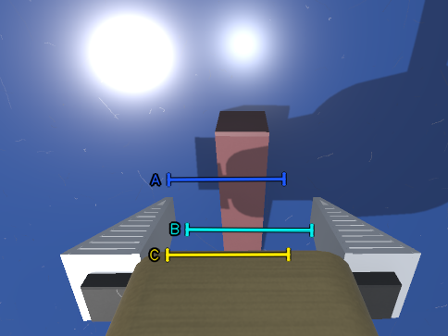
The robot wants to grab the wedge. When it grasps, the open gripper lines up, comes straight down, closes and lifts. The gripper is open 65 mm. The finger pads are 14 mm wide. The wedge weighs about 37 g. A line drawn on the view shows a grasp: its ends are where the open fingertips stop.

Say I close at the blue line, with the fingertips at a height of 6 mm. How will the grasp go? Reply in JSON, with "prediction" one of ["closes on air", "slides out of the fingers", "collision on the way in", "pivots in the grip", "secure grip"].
{"prediction": "secure grip"}
